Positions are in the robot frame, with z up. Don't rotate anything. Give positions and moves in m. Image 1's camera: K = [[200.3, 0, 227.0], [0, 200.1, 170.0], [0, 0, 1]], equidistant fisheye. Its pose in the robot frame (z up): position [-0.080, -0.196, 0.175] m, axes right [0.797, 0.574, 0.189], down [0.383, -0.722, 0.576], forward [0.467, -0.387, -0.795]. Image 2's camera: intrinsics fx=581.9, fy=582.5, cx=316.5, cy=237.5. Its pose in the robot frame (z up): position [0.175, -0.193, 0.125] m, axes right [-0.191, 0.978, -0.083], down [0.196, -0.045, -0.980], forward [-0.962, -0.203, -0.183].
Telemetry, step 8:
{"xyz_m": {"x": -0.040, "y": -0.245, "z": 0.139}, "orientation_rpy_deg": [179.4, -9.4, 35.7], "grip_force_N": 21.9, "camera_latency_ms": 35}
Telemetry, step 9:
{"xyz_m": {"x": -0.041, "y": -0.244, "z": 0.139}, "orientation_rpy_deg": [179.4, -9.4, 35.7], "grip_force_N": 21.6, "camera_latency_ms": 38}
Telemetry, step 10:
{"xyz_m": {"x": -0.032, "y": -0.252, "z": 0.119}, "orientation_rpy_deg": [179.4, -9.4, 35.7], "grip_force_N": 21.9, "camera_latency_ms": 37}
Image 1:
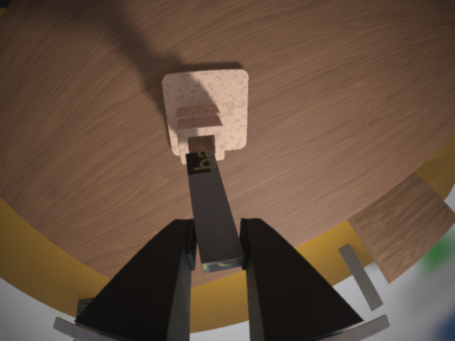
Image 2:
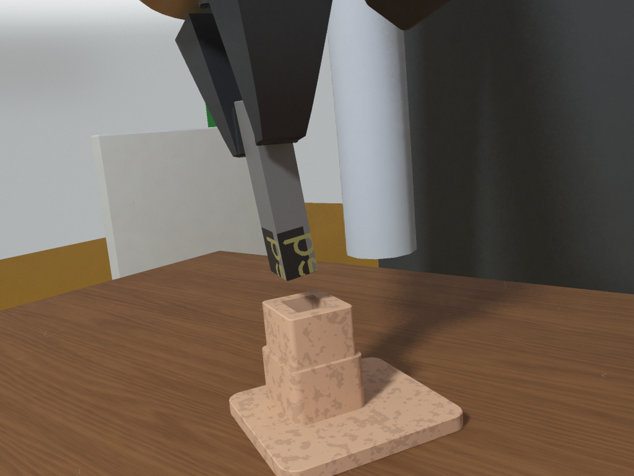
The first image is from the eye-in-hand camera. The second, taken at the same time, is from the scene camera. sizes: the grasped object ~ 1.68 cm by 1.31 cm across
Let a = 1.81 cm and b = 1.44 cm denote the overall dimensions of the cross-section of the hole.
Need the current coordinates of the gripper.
{"x": -0.032, "y": -0.252, "z": 0.119}
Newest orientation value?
[179.4, -9.4, 35.7]
